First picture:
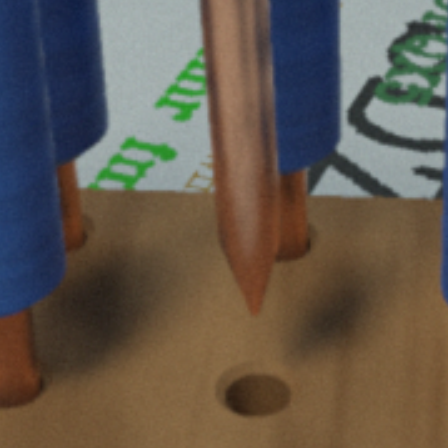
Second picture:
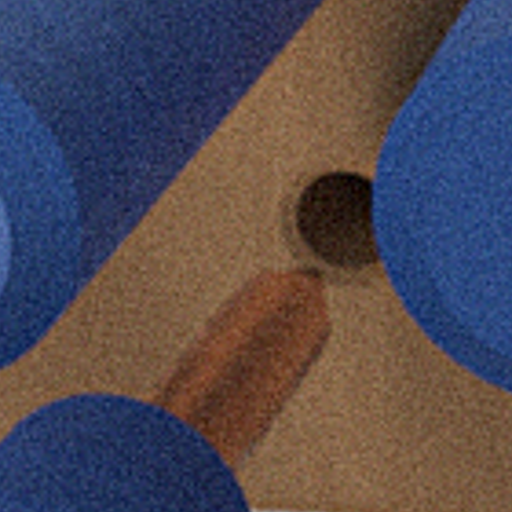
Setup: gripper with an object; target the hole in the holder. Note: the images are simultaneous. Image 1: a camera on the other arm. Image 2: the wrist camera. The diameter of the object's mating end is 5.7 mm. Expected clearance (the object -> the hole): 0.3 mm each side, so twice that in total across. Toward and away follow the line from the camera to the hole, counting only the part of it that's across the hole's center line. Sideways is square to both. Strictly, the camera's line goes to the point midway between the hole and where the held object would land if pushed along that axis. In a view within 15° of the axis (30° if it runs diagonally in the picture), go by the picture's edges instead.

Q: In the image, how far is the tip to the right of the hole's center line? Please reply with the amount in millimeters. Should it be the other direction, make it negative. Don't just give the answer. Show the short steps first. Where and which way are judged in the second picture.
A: Tip at [314, 274], hole at [343, 224]
Gap along the axis ≈ 9.1 mm
Pushed straight in, it lands at [345, 225]
Its miss has a component of 1.4 px to the right
Scale that way ≈ 16.99 px/mm
Offset = 1.4 / 16.99 = 0.1 mm
Final answer: 0.1

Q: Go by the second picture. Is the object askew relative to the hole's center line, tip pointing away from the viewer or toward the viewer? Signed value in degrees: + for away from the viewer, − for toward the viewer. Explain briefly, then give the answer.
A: Tip at [314, 274]
30 mm back along its center line: [171, 460]
If it were straight, that would be at [188, 480]
The difference has a component of 6.8 px toward the viewer
At about 18.61 px/mm, that's 6.8 / 18.61 = 0.4 mm
Its tail end leans asin(0.4 / 30) = 1° that way, so its tip points away from the viewer
Final answer: 1

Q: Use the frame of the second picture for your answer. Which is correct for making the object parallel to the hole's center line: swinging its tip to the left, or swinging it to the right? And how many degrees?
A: 2 degrees left
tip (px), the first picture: [255, 312]
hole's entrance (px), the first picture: [257, 388]
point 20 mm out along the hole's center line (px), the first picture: [250, 216]
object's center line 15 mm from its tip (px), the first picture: [245, 175]
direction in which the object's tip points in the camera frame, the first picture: [0.01, 0.84, 0.54]
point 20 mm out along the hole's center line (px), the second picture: [272, 340]
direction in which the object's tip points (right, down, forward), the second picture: [0.41, -0.11, 0.90]
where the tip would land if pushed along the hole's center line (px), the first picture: [258, 388]
